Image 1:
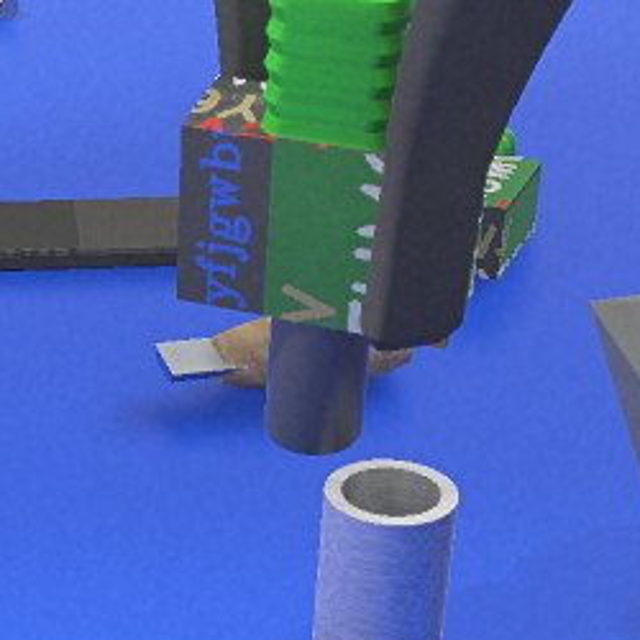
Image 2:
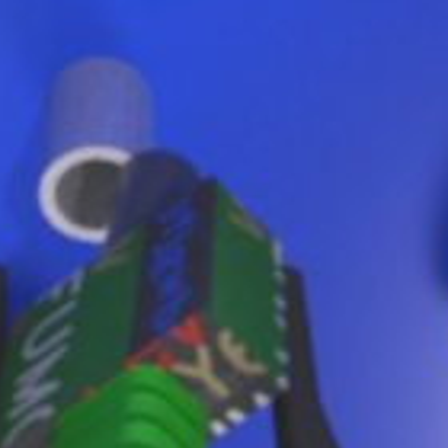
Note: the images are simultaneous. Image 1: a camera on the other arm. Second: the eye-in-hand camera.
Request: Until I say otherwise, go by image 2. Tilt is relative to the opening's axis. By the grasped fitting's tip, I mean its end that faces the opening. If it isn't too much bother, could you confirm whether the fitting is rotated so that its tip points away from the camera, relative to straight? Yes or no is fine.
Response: Yes
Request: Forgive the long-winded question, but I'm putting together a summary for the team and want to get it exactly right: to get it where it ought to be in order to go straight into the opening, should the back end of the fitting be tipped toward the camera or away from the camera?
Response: Away
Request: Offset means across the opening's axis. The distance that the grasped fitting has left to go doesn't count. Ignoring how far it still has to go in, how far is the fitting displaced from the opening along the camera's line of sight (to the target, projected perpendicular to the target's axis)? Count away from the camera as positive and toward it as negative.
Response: -6 mm
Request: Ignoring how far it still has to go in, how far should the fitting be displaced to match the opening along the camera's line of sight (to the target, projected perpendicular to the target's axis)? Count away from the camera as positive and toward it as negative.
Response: +6 mm
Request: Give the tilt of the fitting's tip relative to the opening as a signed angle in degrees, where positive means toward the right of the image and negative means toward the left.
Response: +6°
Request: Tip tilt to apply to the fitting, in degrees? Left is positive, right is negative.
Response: +6°
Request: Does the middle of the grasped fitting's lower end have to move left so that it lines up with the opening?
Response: Yes
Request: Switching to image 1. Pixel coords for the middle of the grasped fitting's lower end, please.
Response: (313, 429)
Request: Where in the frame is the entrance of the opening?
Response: (391, 491)
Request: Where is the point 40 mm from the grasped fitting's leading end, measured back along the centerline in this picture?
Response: (338, 99)
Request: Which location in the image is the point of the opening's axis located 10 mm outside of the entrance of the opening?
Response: (399, 411)
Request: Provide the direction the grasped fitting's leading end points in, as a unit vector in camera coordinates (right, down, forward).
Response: [0.06, 0.77, 0.64]
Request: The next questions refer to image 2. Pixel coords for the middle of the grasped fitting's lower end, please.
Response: (159, 185)
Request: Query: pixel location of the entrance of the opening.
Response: (97, 194)
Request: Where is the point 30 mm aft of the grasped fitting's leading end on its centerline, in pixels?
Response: (136, 368)
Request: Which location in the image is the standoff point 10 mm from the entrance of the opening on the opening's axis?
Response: (95, 250)
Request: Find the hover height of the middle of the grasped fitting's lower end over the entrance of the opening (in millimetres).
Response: 5 mm
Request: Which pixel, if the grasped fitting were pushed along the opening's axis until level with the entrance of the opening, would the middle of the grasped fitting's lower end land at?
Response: (158, 156)
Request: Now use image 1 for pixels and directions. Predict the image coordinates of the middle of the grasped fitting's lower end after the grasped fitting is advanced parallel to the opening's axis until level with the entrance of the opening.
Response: (309, 472)
